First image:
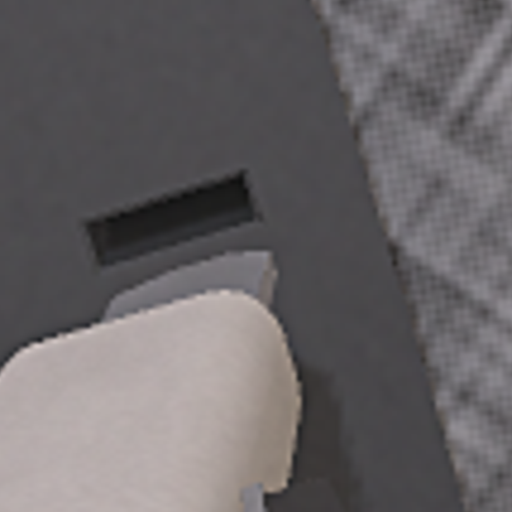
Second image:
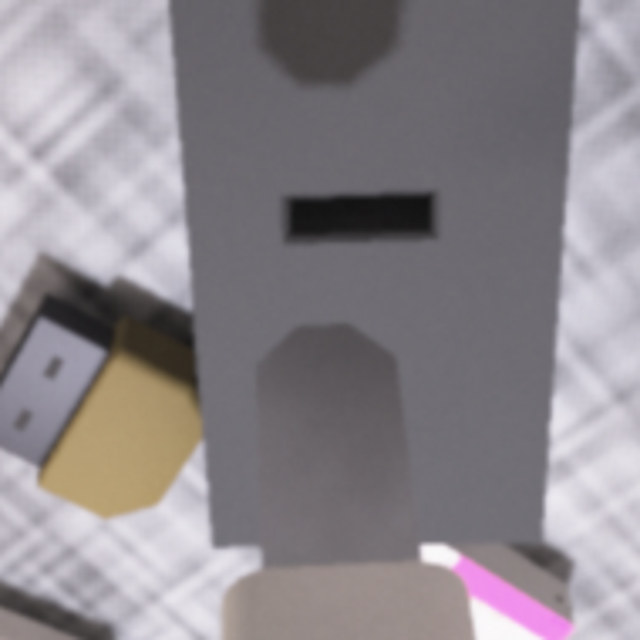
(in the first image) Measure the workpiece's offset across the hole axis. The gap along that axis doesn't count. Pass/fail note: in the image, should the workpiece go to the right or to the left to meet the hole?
To the left

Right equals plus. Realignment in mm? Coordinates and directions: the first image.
-3.7 mm

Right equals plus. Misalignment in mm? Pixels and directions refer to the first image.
3.7 mm

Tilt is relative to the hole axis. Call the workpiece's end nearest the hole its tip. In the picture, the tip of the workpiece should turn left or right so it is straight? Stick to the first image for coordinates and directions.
left

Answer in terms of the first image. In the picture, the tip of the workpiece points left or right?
right

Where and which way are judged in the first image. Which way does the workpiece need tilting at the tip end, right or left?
Left

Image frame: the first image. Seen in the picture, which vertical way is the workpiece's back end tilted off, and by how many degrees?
Up, 2°

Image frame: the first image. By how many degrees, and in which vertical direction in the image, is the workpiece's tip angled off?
2° down

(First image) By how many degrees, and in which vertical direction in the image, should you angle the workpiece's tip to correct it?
2° up

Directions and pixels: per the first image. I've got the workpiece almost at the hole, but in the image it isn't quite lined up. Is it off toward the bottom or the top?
top

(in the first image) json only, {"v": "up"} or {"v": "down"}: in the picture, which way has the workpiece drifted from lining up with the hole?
{"v": "up"}
